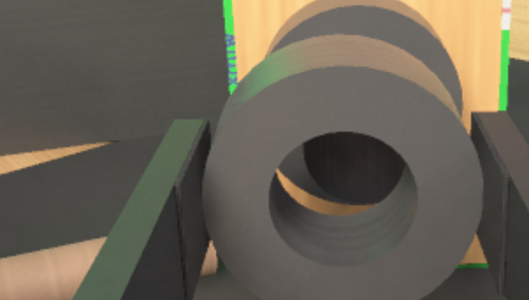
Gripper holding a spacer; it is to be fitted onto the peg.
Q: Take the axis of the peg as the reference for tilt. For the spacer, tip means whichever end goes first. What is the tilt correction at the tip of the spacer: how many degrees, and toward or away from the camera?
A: 2° away from the camera
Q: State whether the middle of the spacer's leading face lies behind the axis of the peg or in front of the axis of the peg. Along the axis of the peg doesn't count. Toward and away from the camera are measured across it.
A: in front
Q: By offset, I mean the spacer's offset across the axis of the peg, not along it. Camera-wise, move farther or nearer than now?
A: Farther
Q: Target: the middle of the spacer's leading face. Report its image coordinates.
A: [340, 155]
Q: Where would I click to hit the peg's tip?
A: [362, 148]
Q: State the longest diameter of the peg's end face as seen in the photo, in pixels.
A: 118
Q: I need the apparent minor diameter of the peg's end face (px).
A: 111
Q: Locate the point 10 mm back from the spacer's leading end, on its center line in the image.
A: [341, 179]
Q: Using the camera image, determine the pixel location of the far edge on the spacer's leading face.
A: [347, 264]
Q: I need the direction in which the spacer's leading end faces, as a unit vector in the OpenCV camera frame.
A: [-0.03, -0.38, 0.92]
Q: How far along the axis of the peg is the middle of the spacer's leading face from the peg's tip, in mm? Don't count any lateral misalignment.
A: 6.2 mm
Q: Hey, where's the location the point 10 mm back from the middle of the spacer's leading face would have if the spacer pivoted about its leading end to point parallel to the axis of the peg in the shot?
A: [340, 177]
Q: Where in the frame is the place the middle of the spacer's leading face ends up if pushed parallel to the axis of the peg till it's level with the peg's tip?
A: [339, 143]
